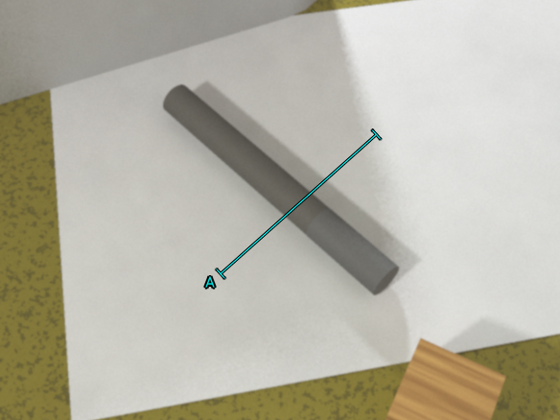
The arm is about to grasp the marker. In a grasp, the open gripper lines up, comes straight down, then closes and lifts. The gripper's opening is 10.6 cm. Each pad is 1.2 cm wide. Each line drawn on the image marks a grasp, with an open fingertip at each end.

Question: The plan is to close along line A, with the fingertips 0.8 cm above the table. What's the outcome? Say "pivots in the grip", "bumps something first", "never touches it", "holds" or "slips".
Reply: holds
